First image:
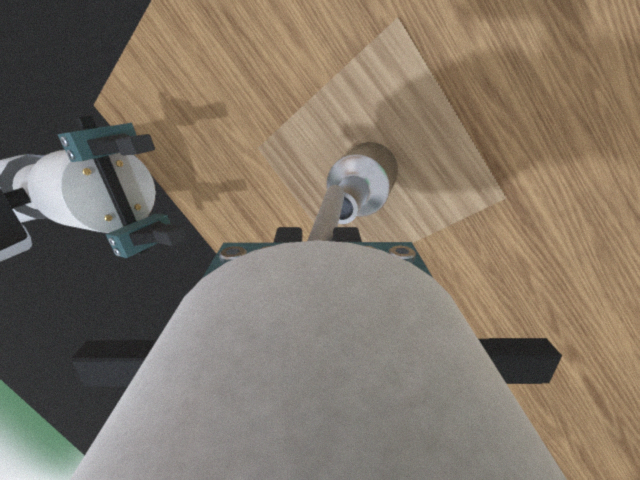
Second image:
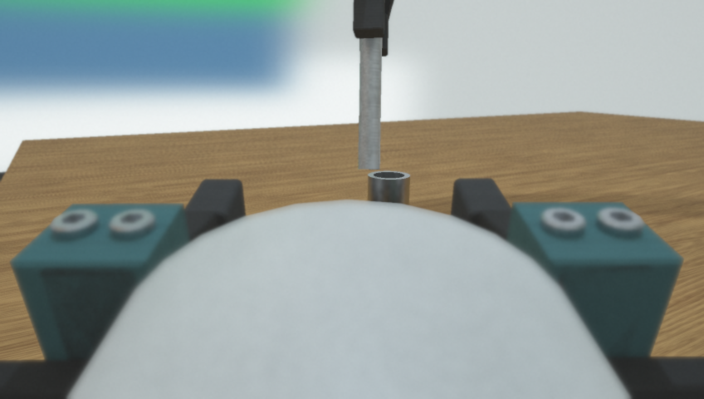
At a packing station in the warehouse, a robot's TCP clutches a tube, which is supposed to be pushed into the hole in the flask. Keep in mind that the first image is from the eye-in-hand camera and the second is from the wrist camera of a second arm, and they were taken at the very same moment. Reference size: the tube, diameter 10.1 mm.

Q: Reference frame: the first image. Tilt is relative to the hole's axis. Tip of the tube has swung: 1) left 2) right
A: 1

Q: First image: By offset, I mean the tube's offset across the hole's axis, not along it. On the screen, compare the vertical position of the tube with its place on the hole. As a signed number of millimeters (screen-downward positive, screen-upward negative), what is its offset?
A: -9.1 mm

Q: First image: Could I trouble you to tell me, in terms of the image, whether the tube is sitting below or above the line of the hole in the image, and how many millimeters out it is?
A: Above, 9.1 mm

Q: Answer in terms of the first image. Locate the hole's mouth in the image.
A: [340, 208]

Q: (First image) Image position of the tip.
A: [335, 193]

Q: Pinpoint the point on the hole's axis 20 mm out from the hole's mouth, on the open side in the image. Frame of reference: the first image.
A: [329, 222]

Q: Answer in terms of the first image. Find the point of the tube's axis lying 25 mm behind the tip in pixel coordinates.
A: [330, 211]

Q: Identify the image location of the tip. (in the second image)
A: [368, 169]

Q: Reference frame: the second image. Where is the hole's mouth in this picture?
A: [388, 175]

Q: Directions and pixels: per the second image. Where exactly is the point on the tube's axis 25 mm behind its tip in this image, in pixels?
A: [369, 114]

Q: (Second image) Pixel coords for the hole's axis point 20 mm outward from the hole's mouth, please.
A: [390, 131]

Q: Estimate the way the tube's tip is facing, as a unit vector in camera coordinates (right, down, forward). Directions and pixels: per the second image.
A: [-0.02, 1.00, 0.05]

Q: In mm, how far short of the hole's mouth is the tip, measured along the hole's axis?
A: 2.9 mm

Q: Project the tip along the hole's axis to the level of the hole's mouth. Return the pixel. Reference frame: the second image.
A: [368, 175]

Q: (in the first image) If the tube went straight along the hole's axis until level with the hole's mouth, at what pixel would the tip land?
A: [336, 192]

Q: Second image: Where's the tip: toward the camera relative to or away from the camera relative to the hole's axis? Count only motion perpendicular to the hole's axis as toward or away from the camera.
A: toward

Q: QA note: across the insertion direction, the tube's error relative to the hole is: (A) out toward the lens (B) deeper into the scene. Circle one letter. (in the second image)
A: A
